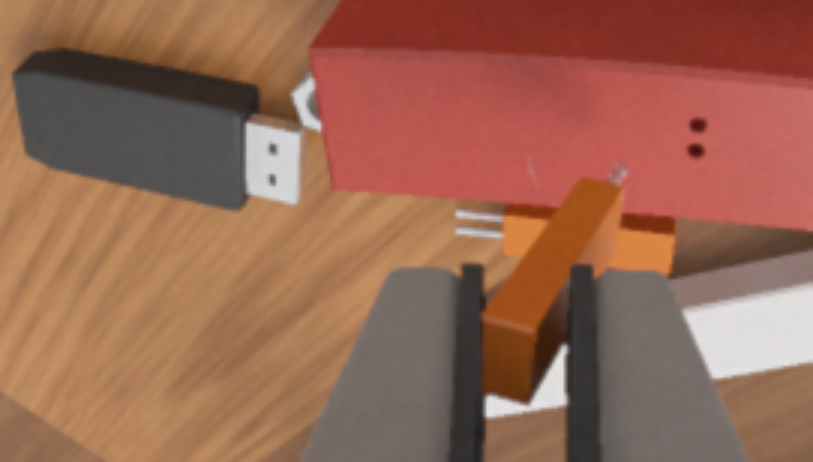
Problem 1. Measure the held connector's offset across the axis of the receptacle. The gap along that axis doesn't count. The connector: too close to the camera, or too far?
Too far
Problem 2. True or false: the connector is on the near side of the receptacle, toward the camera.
False
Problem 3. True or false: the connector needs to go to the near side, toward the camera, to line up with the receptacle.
True
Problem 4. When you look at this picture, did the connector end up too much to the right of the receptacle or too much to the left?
left
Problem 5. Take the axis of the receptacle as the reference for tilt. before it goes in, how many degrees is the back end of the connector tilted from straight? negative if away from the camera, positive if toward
+10°
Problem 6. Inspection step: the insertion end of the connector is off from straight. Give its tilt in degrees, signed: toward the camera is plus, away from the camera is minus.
-10°
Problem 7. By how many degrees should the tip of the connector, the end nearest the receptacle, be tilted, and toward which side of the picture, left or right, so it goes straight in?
11° to the left
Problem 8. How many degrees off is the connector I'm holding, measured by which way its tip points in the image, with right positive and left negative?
11°
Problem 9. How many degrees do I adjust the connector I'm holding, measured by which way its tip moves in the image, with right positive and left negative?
-11°
